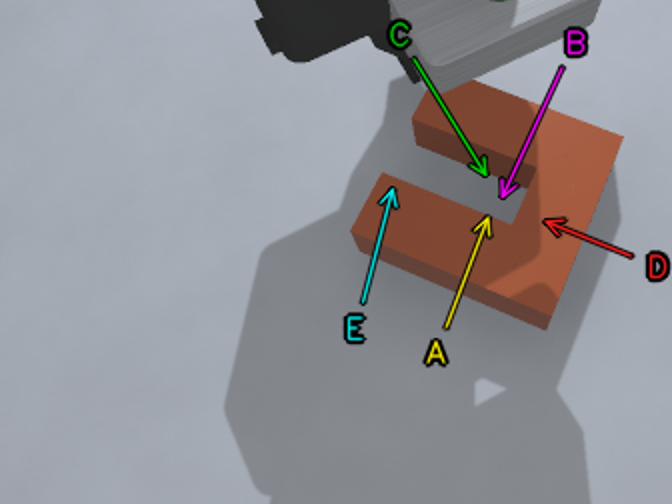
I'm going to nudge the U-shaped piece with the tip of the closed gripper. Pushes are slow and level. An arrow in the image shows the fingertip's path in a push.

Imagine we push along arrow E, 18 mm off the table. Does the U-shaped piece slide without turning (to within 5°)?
No
